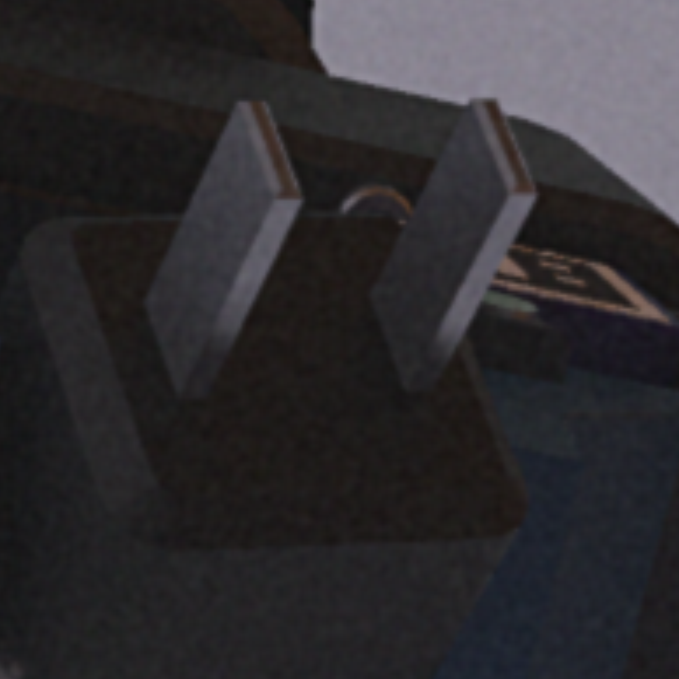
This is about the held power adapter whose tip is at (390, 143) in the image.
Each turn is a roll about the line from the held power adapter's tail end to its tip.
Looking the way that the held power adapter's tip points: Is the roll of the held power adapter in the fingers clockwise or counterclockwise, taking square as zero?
Clockwise
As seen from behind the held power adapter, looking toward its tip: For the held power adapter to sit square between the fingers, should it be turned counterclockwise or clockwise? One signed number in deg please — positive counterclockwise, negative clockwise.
+17.3
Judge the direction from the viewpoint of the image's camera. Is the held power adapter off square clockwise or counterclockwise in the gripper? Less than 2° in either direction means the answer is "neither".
Counterclockwise
